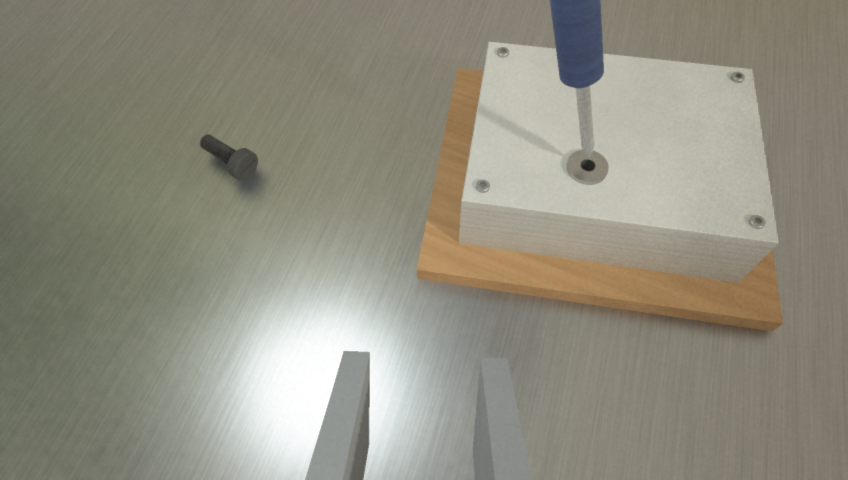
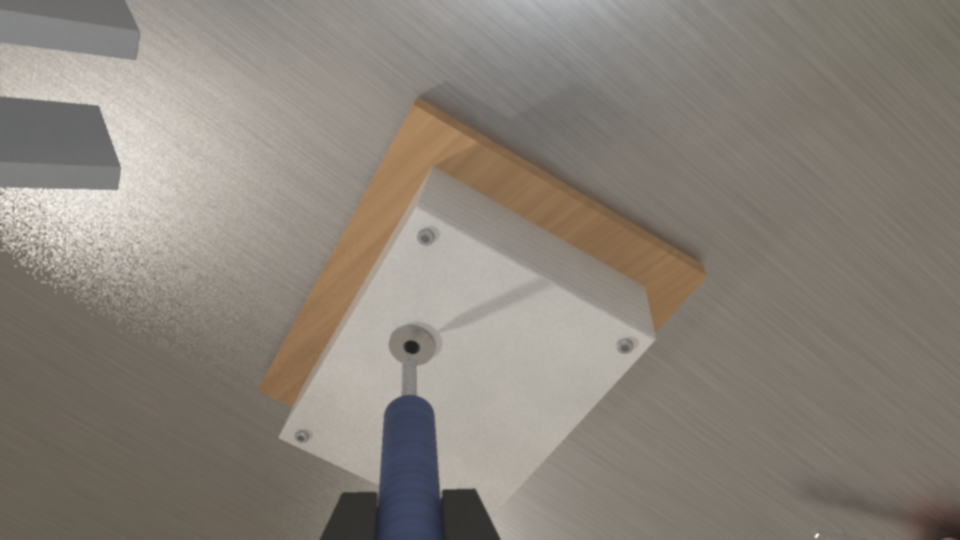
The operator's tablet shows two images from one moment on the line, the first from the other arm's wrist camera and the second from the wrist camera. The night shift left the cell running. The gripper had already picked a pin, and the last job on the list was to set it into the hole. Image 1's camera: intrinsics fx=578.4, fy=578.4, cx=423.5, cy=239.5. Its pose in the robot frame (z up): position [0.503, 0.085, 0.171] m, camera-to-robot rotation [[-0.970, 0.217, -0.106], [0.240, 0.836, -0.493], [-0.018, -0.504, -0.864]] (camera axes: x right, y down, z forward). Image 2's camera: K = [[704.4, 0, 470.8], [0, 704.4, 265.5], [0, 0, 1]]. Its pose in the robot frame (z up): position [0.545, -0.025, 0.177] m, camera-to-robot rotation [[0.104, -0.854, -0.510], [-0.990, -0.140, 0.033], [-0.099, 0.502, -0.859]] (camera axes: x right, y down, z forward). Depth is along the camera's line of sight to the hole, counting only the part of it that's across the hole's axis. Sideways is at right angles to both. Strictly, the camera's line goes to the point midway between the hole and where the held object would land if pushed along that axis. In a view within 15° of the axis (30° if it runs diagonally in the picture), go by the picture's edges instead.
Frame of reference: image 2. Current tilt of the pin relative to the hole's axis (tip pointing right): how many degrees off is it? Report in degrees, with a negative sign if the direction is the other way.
-7
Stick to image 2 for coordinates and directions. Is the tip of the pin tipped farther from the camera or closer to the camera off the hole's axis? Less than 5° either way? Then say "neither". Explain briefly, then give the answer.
Tip at (409, 353)
50 mm back along its center line: (409, 467)
If it were straight, that would be at (363, 512)
The difference has a component of 46.4 px closer to the camera
At about 3.64 px/mm, that's 46.4 / 3.64 = 12.7 mm
Its back end leans asin(12.7 / 50) = 15° that way, so its tip points farther from the camera
So: Farther
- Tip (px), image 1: (589, 158)
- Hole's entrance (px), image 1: (588, 165)
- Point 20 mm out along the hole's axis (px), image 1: (604, 119)
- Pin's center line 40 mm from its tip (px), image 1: (579, 45)
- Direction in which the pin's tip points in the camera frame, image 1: [0.28, 0.56, 0.78]
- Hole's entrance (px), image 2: (411, 347)
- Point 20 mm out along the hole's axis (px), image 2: (396, 398)
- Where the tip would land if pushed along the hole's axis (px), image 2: (411, 345)
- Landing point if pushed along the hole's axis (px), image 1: (586, 165)
